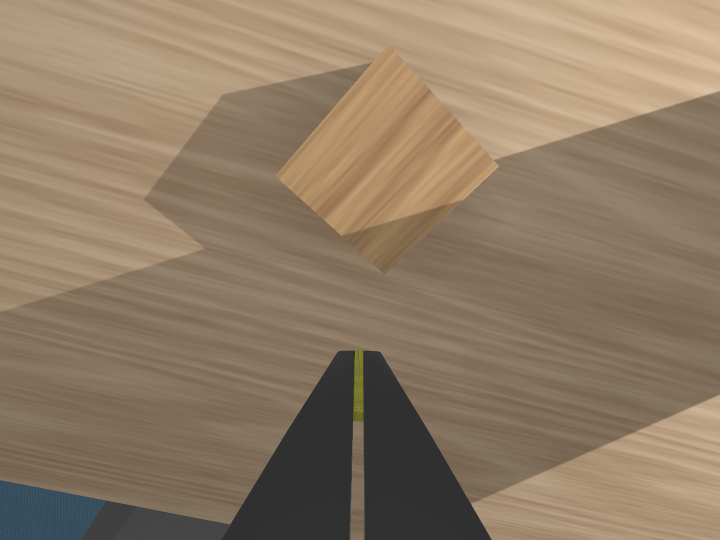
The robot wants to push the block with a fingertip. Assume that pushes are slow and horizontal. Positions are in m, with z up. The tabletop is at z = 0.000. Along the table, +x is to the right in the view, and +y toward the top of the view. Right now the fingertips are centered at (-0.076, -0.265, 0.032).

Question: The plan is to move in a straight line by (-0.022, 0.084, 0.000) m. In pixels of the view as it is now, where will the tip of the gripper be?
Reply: (291, 130)

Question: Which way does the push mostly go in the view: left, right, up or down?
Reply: up

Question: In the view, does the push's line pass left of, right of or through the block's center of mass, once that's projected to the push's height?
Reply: Left of it

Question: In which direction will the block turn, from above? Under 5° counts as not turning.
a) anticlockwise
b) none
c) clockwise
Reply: c

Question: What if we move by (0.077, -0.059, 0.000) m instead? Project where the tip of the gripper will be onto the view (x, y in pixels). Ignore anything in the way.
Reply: (528, 466)

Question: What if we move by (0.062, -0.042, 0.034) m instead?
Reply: (531, 507)

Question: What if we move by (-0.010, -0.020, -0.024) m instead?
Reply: (338, 361)
